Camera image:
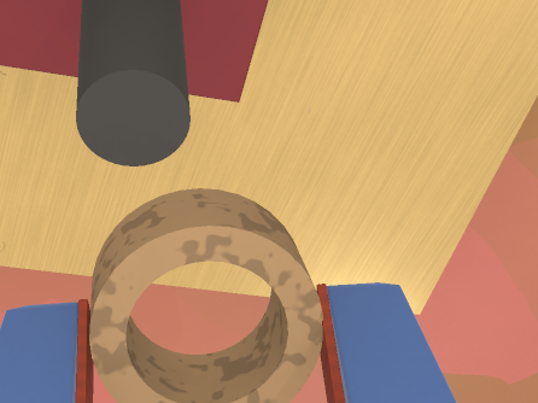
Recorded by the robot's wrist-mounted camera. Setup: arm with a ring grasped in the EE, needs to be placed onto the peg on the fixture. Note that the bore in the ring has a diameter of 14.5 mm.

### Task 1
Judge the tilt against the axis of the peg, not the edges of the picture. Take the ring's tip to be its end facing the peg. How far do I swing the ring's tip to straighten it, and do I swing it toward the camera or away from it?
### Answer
20°, toward the camera
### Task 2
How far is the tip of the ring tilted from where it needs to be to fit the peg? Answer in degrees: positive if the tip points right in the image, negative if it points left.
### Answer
-2°
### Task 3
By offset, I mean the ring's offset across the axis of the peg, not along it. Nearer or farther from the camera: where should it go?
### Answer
farther
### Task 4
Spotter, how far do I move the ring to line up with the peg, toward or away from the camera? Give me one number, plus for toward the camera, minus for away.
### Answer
-2.5 mm
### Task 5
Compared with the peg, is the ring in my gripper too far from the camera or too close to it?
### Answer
It's too close to the camera.
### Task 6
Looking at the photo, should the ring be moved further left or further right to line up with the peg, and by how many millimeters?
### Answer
Further left, 6.2 mm
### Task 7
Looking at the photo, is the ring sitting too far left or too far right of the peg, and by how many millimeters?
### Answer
Too far right, 6.2 mm
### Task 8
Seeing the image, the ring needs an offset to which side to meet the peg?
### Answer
The left
